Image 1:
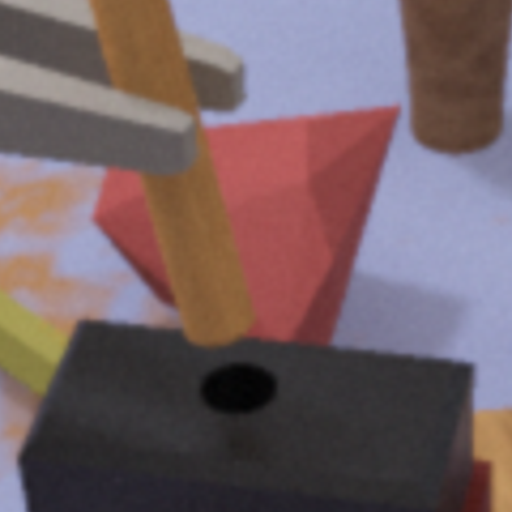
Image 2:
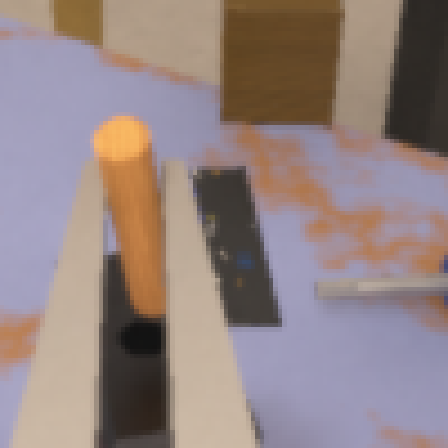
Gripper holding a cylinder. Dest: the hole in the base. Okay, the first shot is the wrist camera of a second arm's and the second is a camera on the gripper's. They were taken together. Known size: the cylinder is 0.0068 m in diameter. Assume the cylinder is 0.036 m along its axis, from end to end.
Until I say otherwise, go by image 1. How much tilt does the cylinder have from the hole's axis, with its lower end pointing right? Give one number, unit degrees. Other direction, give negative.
10
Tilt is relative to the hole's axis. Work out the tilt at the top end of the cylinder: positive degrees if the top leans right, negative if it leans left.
-10°
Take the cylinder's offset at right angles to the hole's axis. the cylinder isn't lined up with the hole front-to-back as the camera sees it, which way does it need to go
back, away from the camera
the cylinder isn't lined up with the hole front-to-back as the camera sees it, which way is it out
forward, toward the camera
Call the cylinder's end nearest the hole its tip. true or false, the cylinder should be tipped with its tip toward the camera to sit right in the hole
false
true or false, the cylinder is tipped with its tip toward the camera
true
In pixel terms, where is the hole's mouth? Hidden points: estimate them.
(238, 388)
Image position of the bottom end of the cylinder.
(222, 333)
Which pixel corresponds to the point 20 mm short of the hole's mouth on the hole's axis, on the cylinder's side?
(224, 222)
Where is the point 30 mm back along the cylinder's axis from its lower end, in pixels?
(137, 30)
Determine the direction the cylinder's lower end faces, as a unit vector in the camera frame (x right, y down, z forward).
[0.25, 0.79, 0.55]
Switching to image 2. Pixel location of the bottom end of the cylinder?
(155, 298)
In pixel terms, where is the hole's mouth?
(144, 338)
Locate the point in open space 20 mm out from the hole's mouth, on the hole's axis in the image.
(145, 230)
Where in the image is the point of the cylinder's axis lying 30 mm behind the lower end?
(127, 165)
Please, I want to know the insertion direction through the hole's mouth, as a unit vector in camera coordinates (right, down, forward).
[0.00, 0.84, 0.55]
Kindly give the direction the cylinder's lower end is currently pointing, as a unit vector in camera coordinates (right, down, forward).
[0.13, 0.65, 0.75]
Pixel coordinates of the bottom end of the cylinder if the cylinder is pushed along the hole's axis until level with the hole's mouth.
(155, 340)
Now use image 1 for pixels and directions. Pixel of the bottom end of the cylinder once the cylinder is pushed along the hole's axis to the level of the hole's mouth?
(228, 397)
